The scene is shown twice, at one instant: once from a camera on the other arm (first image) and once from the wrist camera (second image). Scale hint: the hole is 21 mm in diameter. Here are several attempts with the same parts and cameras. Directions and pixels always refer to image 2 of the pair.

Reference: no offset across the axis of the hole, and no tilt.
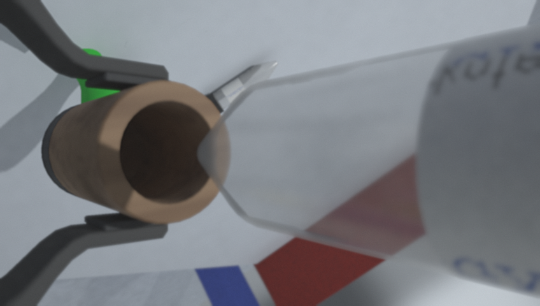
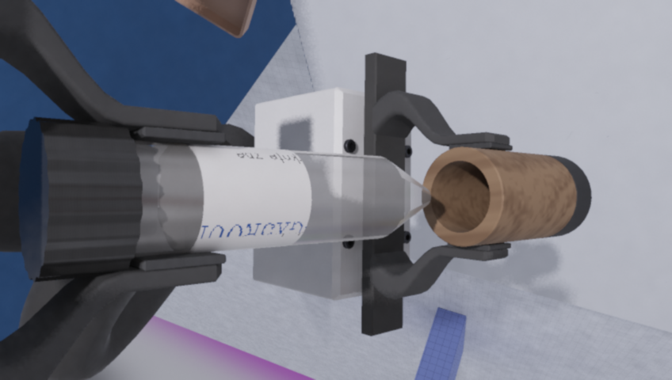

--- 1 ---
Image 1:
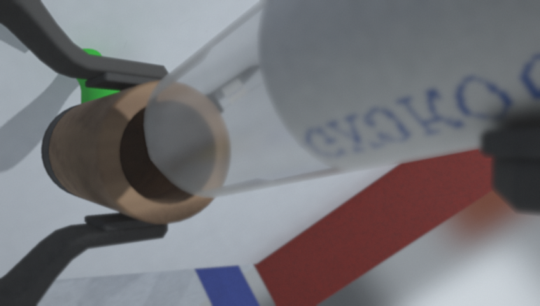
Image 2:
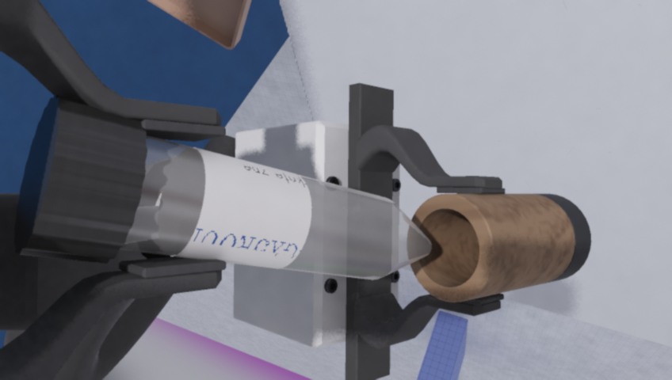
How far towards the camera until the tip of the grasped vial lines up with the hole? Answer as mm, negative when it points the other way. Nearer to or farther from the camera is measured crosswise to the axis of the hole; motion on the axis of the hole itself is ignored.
3.9
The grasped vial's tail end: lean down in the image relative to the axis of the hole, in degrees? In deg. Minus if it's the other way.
-11

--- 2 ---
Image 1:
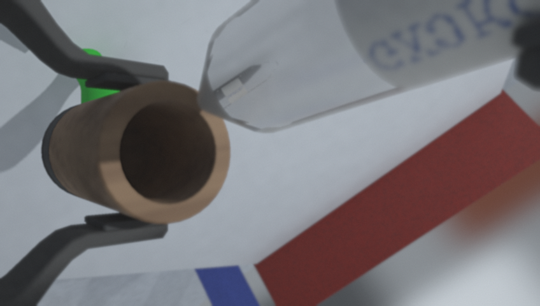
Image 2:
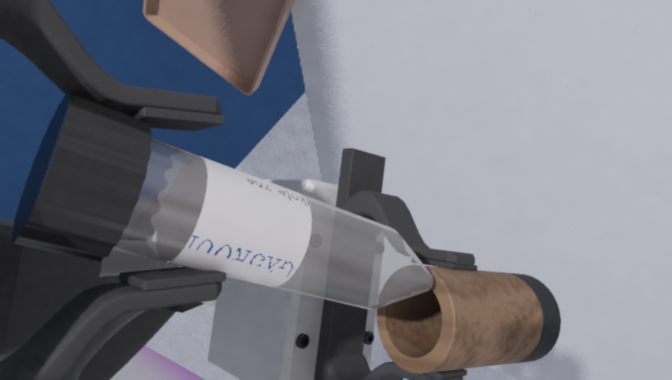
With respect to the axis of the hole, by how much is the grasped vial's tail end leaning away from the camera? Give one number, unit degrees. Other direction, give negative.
0
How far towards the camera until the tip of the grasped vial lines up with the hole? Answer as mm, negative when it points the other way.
-8.0
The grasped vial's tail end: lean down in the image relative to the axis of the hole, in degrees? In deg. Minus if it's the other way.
-9

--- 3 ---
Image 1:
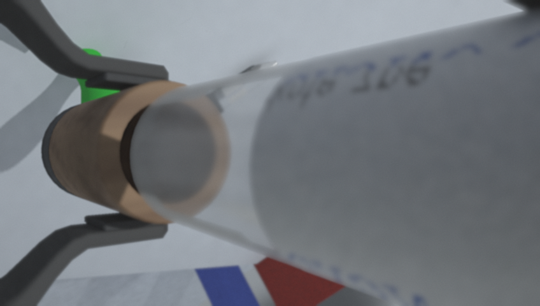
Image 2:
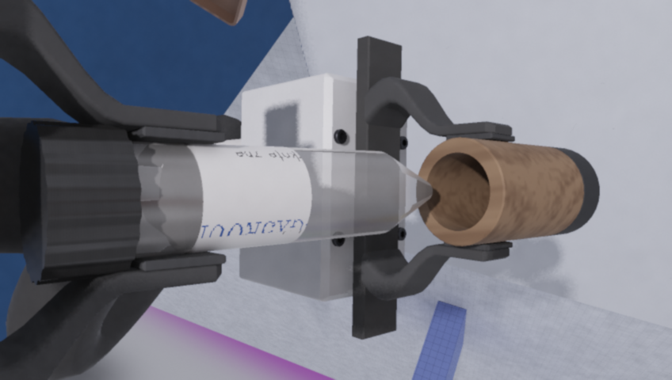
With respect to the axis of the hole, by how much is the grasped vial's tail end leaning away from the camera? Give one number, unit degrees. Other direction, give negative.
0
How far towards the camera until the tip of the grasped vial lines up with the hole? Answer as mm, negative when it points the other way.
6.5
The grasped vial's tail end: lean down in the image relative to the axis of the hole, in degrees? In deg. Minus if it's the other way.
1

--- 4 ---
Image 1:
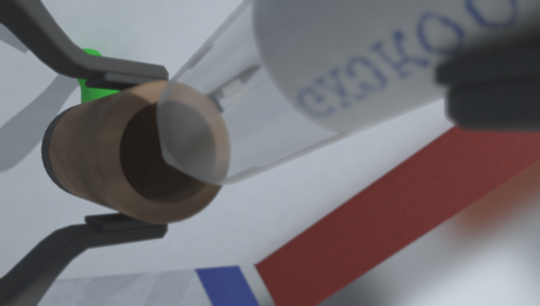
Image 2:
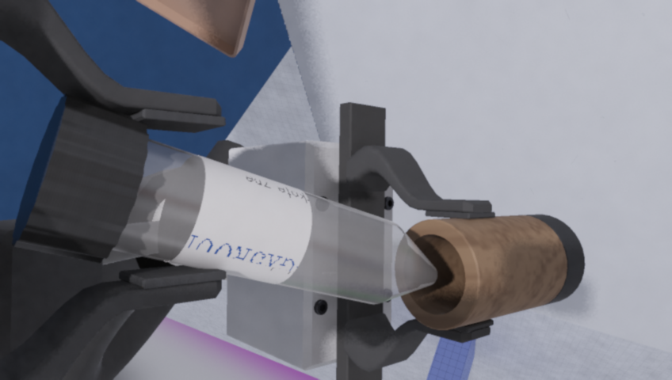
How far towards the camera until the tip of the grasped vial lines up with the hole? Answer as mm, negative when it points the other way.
0.0
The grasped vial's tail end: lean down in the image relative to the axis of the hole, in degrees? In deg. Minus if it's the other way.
-16

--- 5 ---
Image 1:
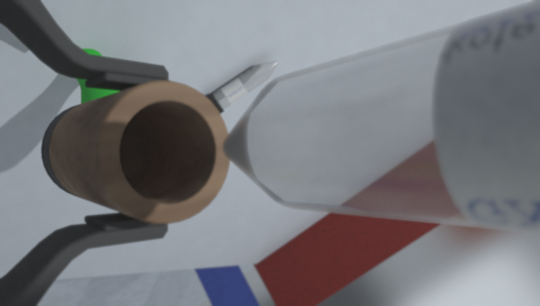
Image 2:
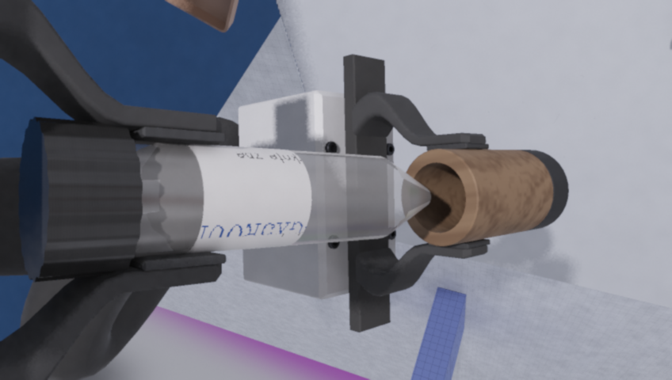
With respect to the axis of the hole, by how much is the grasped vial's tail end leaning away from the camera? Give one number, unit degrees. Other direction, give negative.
0
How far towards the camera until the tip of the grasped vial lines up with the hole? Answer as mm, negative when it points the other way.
-6.5
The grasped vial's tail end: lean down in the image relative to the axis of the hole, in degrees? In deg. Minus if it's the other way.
-3
